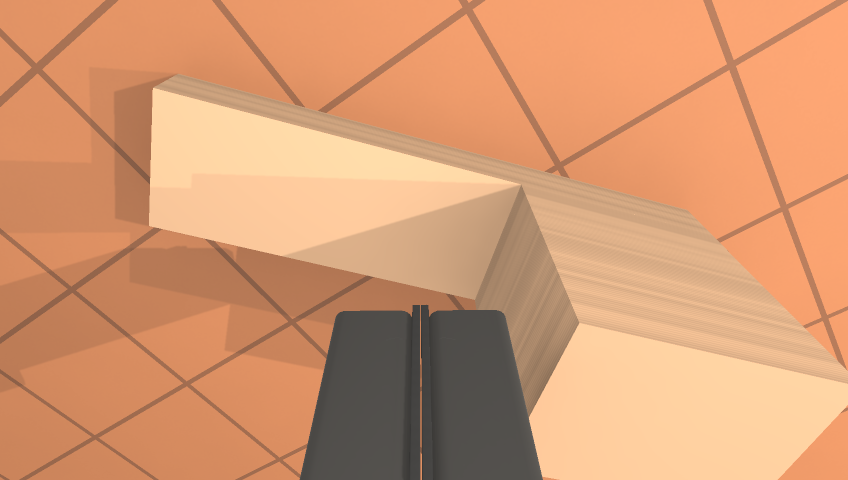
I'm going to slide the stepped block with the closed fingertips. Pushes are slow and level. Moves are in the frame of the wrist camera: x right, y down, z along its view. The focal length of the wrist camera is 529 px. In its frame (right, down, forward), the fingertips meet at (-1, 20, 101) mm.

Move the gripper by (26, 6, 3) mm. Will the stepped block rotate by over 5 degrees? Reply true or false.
false
